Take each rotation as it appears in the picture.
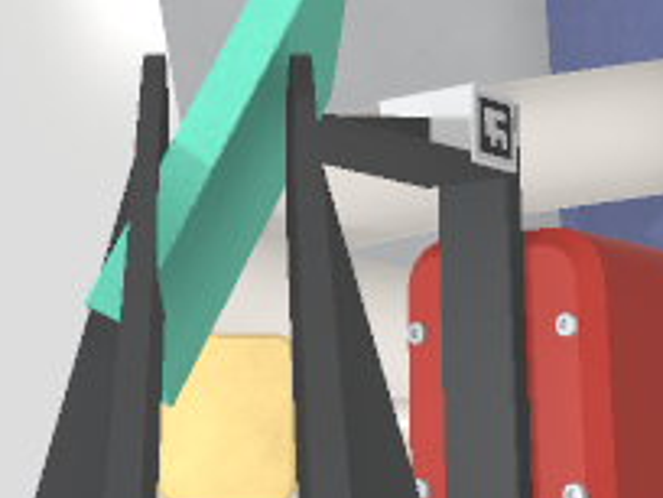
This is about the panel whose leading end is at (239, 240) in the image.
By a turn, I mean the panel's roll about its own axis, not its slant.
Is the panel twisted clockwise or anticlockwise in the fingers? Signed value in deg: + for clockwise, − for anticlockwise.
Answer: 27
